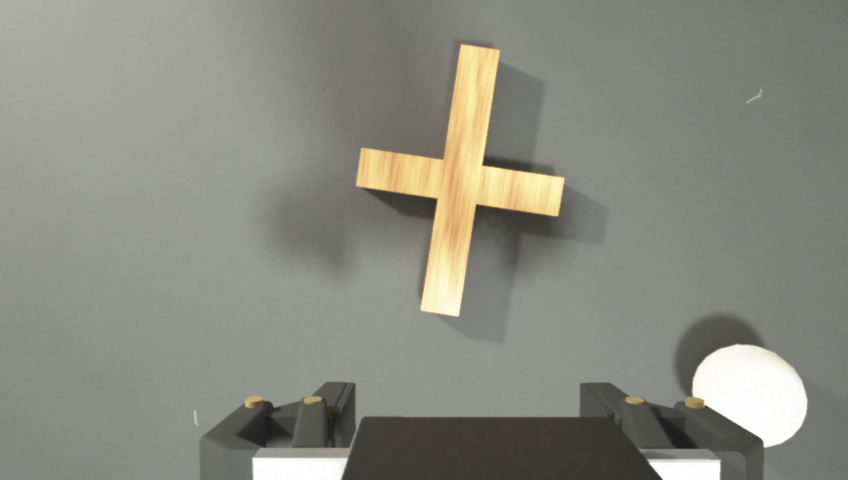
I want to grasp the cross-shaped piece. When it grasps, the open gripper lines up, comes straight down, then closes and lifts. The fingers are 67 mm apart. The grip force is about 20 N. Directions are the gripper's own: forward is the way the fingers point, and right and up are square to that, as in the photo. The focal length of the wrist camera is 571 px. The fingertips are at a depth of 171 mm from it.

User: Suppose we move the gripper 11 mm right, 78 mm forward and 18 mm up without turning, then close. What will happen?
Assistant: It's held firmly, and lifts cleanly.
